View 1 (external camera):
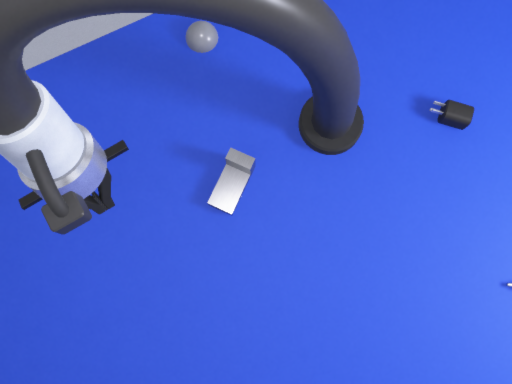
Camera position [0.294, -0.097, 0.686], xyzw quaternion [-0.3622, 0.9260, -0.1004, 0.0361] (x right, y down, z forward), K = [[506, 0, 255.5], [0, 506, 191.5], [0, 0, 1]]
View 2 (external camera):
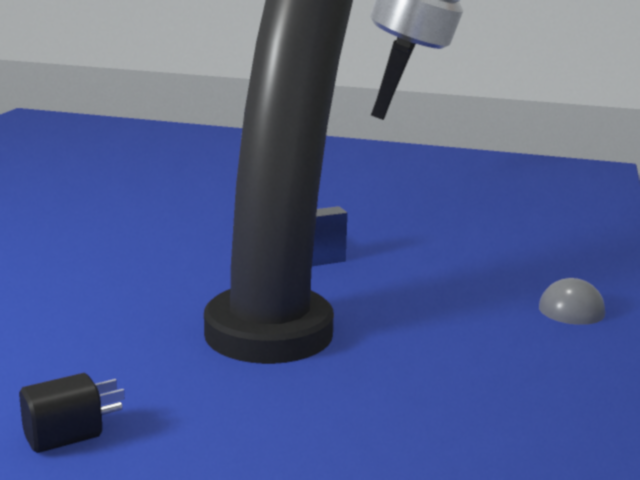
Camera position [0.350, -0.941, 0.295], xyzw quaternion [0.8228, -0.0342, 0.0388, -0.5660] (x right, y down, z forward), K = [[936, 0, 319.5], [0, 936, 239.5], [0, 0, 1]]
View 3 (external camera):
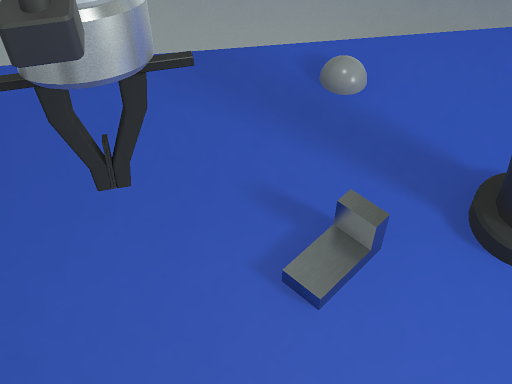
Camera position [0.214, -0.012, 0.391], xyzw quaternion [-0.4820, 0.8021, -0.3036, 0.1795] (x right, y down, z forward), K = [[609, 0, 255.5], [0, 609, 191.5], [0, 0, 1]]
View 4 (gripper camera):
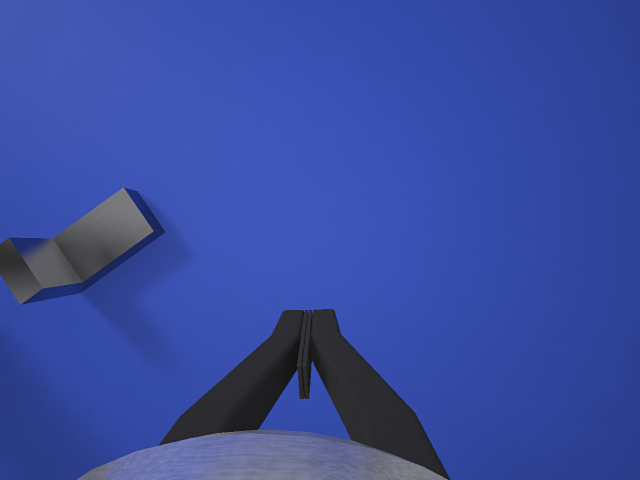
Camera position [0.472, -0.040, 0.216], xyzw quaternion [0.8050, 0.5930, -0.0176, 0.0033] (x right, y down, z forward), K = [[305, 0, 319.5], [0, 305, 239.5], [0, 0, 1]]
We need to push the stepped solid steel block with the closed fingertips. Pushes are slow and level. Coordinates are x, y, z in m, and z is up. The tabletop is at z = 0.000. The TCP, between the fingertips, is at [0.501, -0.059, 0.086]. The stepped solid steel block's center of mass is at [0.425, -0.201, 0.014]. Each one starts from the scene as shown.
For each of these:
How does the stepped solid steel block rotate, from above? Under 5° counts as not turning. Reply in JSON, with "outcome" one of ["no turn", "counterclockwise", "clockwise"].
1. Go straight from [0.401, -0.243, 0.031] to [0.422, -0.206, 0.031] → {"outcome": "counterclockwise"}
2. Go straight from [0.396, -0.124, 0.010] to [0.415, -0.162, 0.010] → {"outcome": "no turn"}
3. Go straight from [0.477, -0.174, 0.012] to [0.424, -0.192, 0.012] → {"outcome": "counterclockwise"}
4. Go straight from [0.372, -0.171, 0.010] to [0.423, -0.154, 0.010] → {"outcome": "clockwise"}
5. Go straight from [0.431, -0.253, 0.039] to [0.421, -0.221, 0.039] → {"outcome": "clockwise"}
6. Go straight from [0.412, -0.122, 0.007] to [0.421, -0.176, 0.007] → {"outcome": "no turn"}
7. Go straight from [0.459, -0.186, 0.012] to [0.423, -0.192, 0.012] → {"outcome": "counterclockwise"}
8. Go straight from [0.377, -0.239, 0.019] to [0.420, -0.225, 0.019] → {"outcome": "counterclockwise"}
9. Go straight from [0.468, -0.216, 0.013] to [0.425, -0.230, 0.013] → {"outcome": "clockwise"}
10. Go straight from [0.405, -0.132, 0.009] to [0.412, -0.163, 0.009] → {"outcome": "no turn"}
